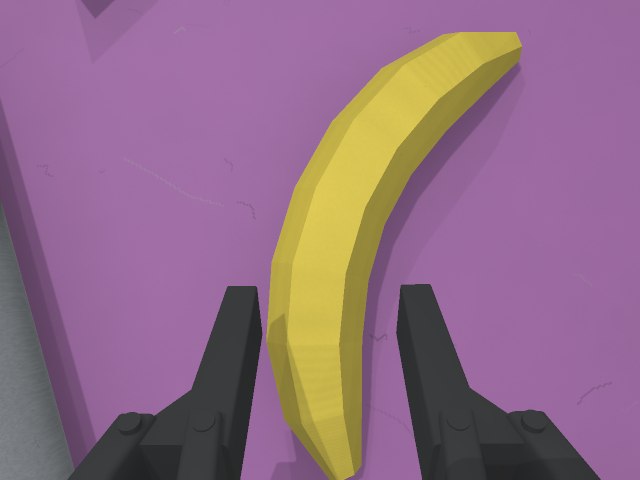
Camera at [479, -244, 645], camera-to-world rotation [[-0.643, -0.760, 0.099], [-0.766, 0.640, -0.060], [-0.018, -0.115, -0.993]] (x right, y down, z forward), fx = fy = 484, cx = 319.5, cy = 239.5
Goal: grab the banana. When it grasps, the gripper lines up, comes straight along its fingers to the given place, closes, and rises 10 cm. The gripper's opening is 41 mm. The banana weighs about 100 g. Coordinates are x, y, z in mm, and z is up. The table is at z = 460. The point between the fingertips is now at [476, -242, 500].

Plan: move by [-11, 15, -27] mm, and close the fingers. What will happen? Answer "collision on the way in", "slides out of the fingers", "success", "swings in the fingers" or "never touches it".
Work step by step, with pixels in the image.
Open fingertips: [255, 361] and [374, 360]
Their height above the table: 13 mm
Way in: clear.
The fingers overlap it by 20 mm from their tips.
Width at the pads: 31 mm
Once gripped, the pads press on it about 10° from head-on.
Weight: about 100 g
Center of mass: [362, 216]
The pads can hold that.
Answer: success
